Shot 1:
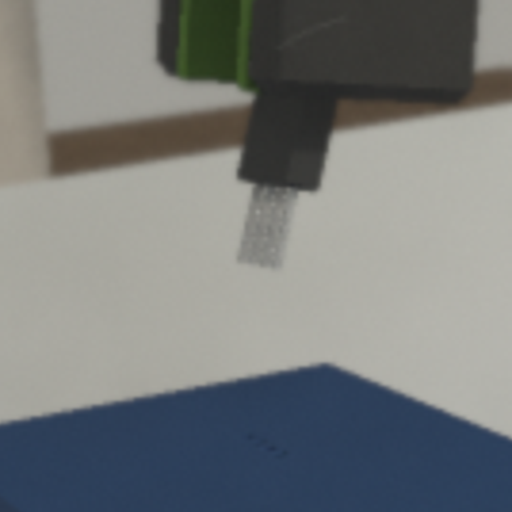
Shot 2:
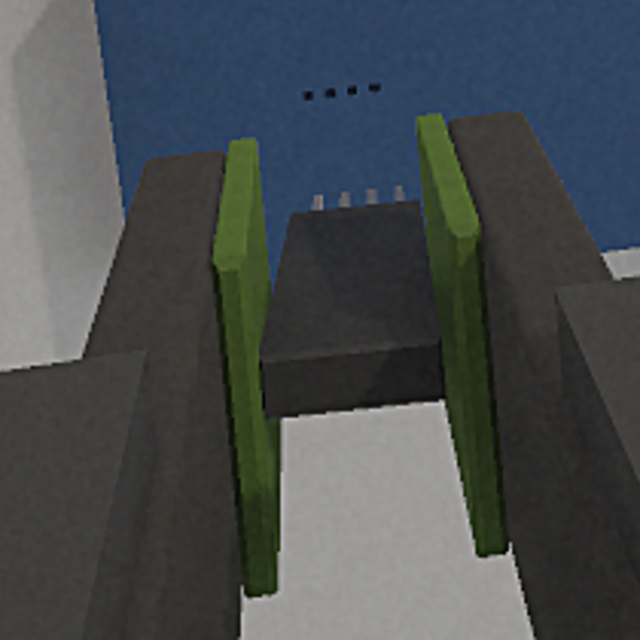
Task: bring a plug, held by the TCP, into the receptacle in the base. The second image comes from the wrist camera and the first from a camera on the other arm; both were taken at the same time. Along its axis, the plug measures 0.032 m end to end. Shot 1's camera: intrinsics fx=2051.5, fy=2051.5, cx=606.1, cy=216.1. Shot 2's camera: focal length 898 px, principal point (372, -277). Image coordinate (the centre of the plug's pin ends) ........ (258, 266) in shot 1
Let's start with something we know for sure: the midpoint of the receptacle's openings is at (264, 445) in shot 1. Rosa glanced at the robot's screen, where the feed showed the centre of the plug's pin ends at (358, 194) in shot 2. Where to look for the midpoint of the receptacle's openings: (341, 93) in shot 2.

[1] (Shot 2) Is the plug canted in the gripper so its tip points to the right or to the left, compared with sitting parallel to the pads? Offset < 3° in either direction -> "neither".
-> Right
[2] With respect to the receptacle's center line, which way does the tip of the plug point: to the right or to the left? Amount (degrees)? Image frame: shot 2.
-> Right, 3°
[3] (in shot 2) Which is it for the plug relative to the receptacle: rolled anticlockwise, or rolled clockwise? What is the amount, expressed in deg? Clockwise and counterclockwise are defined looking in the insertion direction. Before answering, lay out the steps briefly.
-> Across its tip, its midline runs from (314, 199) to (402, 190)
Matched to the receptacle, that would run from (314, 199) to (402, 190)
So it's rolled about 0°
=> 0°
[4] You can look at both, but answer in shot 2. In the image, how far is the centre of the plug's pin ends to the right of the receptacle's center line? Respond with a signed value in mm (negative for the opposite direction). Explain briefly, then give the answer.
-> Tip at (358, 194), receptacle at (341, 93)
Gap along the axis ≈ 17.7 mm
Pushed straight in, it lands at (346, 89)
Its miss has a component of 5.3 px to the right
Scale that way ≈ 8.8 px/mm
Offset = 5.3 / 8.8 = 0.6 mm
=> 0.6
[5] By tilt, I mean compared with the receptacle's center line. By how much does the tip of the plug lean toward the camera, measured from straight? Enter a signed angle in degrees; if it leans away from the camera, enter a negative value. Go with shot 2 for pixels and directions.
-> -19°
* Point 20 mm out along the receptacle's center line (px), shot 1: (250, 242)
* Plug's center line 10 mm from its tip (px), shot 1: (281, 163)
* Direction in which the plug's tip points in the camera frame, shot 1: [-0.20, 0.98, -0.07]
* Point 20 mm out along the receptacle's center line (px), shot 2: (354, 216)
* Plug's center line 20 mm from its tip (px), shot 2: (355, 291)
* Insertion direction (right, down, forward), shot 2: [-0.10, -0.16, 0.98]
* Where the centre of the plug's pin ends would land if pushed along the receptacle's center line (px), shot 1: (270, 445)
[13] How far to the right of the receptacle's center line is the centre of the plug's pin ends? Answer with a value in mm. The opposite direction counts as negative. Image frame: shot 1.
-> 0.6
